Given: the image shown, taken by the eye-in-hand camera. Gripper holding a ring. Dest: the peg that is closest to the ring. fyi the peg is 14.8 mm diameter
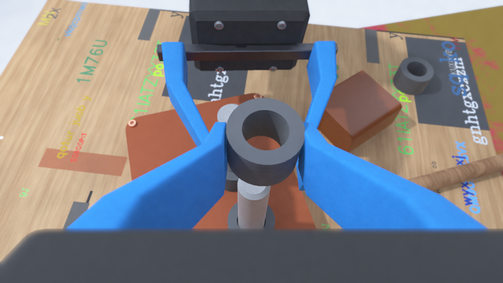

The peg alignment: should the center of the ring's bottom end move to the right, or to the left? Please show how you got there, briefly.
Lower end at (261, 154), peg at (254, 182)
Gap along the axis ≈ 27.0 mm
Pushed straight on, it lands at (258, 184)
Its miss has a component of 4.6 px to the right
Scale that way ≈ 2.27 px/mm
Offset = 4.6 / 2.27 = 2.0 mm
=> left
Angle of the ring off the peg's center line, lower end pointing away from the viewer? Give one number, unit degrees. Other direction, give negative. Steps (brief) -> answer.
If it were straight, the ring would be seen about 30° from end-on
It's seen about 29° from end-on
Its top leans 30 - 29 = 1° toward the viewer, so its lower end points away from the viewer
=> +1
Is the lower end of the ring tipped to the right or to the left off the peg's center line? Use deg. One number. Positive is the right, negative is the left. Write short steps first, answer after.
Lower end at (261, 154)
10 mm back along its center line: (264, 140)
If it were straight, that would be at (263, 140)
The difference has a component of 0.8 px to the right
At about 2.84 px/mm, that's 0.8 / 2.84 = 0.3 mm
Its top leans asin(0.3 / 10) = 2° that way, so its lower end points to the left
=> -2
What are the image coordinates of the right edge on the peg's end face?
(266, 183)
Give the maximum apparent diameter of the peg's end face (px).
24
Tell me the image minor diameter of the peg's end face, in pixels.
22
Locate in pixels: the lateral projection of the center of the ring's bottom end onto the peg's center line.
(256, 152)
